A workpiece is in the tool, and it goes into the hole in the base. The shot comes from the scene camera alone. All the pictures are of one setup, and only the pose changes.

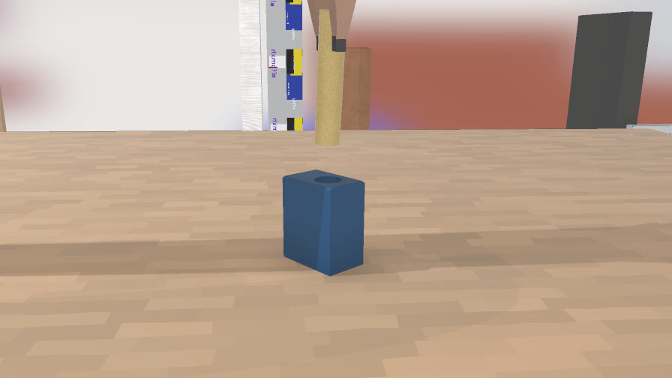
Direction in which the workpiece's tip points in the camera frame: [-0.05, 0.93, 0.36]
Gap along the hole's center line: 27.4 mm

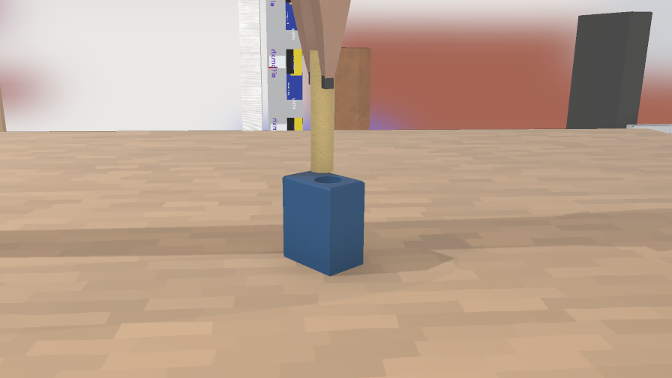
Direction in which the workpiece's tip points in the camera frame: [-0.01, 0.97, 0.25]
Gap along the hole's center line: 0.1 mm
